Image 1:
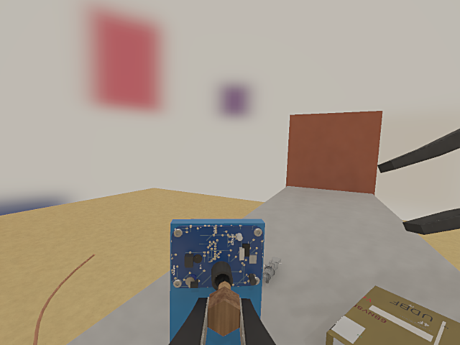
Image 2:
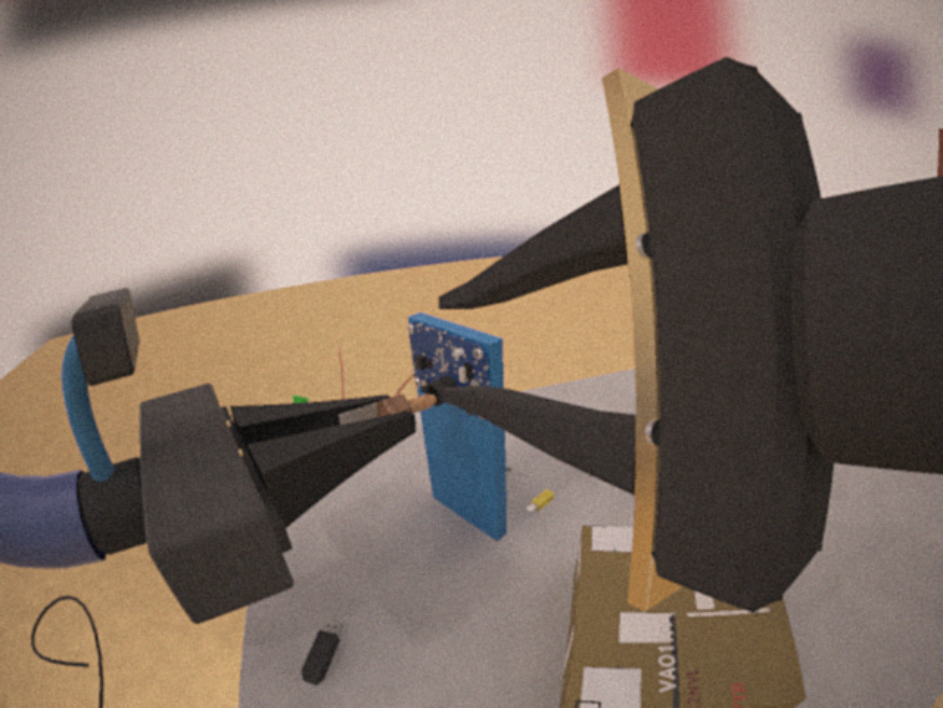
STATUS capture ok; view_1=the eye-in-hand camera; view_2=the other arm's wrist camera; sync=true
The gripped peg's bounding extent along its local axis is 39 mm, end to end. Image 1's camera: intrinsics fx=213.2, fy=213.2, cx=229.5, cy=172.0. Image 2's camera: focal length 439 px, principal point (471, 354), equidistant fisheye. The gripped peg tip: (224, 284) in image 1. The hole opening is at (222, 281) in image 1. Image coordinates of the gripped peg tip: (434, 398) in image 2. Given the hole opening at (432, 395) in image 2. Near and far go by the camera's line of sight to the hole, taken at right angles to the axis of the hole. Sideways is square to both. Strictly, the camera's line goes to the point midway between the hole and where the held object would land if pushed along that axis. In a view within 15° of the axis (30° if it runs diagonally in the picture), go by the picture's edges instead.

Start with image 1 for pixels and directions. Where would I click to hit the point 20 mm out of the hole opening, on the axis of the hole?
(224, 299)
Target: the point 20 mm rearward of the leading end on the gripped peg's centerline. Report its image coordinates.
(224, 299)
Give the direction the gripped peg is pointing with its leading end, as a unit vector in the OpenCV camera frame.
[-0.01, -0.01, 1.00]
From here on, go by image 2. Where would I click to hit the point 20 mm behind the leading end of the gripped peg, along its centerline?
(409, 407)
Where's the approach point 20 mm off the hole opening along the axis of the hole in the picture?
(409, 407)
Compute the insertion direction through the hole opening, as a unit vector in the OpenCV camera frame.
[0.70, -0.34, 0.62]
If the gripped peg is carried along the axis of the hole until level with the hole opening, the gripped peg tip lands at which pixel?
(435, 398)
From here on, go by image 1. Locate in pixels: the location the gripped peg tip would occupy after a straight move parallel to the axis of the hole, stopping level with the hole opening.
(224, 283)
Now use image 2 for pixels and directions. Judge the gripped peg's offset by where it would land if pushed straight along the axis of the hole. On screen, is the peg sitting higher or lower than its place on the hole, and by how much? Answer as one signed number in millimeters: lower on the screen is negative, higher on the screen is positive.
-3 mm
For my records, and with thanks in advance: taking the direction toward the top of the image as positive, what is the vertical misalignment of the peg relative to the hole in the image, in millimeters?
-3 mm
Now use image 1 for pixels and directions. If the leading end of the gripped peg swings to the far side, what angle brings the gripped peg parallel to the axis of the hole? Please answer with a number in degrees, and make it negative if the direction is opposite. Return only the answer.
-6
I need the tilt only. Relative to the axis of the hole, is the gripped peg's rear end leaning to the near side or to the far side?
near side
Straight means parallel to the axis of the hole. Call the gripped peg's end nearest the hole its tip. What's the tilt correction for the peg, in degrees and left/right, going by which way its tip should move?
5° left
